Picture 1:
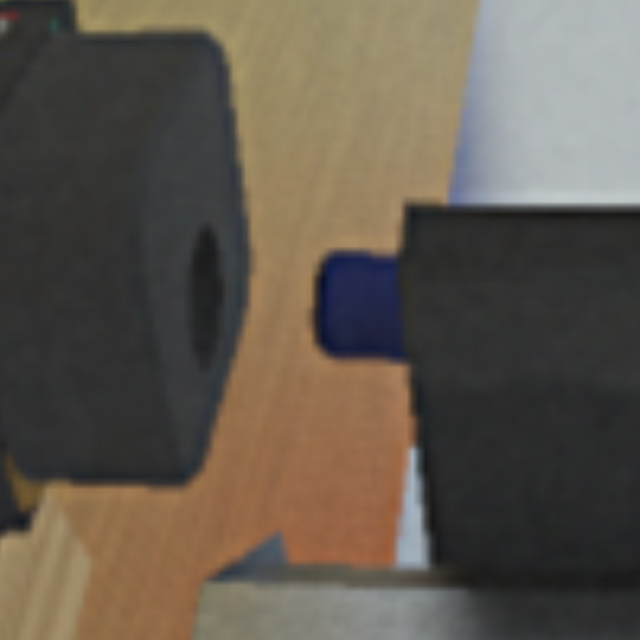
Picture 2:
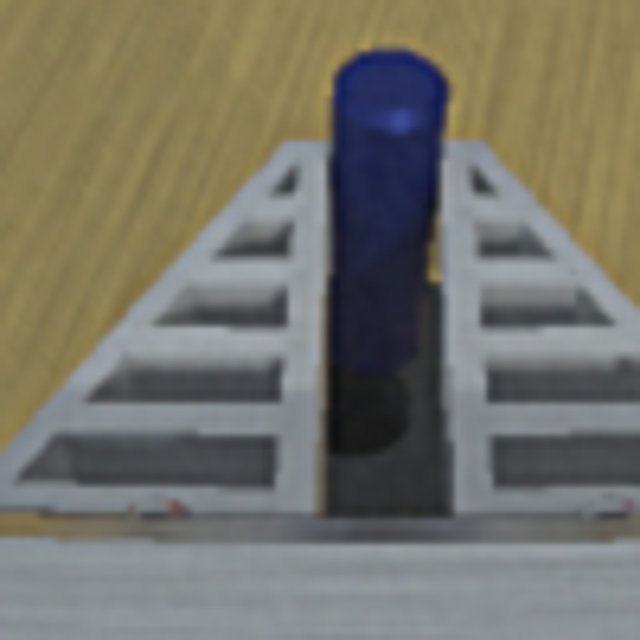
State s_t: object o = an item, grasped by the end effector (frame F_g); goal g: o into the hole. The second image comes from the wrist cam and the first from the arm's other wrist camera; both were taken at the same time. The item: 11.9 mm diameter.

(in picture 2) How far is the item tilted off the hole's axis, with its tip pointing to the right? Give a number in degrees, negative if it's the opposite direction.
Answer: -3
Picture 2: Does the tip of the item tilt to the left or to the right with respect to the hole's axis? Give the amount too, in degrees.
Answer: 3 degrees left
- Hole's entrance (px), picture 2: [353, 406]
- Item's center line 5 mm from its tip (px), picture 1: [363, 306]
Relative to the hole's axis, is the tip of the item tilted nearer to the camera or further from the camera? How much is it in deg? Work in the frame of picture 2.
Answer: 1 degree further
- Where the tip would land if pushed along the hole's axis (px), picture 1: [212, 302]
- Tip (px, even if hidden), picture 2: [373, 341]
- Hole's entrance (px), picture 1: [206, 297]
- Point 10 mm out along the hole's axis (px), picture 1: [297, 299]
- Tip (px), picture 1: [317, 303]
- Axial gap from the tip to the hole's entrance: 12 mm
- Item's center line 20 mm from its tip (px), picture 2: [380, 236]
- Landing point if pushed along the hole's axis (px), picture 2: [373, 395]
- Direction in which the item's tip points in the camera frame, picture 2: [-0.05, 0.66, 0.75]
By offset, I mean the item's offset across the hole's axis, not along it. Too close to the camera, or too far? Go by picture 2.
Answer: Too far.
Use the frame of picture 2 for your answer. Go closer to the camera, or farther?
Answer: Closer.
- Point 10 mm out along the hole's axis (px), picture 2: [352, 361]
